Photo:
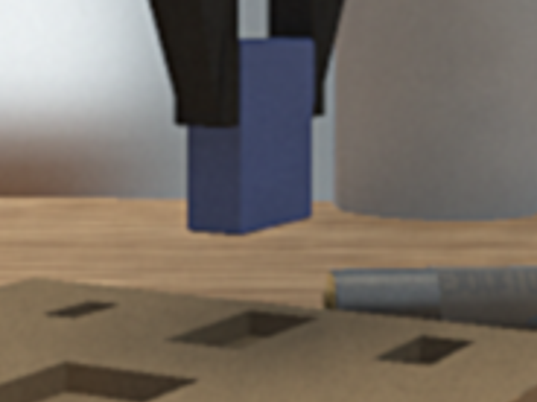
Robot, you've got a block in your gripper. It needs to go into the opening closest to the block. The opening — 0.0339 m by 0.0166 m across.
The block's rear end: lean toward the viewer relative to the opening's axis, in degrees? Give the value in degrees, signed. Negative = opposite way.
0
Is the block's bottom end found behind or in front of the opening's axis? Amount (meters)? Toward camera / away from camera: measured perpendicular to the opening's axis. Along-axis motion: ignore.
Can't tell exactly from this view: probably between 0.0090 m in front and 0.0030 m behind. A closer look or another angle would help.
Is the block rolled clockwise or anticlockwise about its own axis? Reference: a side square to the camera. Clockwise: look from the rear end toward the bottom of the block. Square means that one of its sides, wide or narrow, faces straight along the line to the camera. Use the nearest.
Clockwise
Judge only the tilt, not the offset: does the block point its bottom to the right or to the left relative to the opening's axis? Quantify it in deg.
0°
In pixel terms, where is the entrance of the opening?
x=244, y=328
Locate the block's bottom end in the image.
x=251, y=225
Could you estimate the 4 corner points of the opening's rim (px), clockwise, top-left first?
x=162, y=340, x=249, y=309, x=319, y=317, x=238, y=349
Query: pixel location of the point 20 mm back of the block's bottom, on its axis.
x=251, y=124
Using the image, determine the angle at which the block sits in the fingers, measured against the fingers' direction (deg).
0
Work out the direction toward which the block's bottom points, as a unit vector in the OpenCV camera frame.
[-0.02, 0.99, 0.16]
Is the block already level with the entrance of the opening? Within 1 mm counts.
No
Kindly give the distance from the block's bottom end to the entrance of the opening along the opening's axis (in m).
0.0211
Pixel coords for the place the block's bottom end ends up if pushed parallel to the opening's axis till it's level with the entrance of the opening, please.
x=251, y=329
